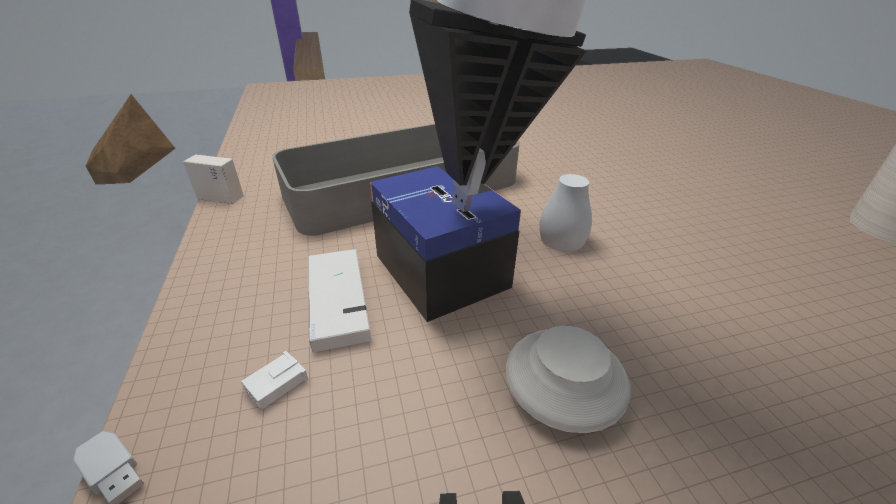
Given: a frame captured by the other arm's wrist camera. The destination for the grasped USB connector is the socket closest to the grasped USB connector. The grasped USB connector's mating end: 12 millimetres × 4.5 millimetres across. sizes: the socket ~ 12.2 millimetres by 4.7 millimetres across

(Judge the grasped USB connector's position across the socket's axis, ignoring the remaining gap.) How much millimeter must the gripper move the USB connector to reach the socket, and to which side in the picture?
4 mm to the right
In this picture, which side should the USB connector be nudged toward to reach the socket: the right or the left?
It should be nudged toward the right.
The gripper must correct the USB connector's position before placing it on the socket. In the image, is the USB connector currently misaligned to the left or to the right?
To the left
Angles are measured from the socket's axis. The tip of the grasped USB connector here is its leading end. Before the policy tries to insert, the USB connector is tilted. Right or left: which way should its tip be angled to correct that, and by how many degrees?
Right, 11 degrees
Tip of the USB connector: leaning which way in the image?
Left
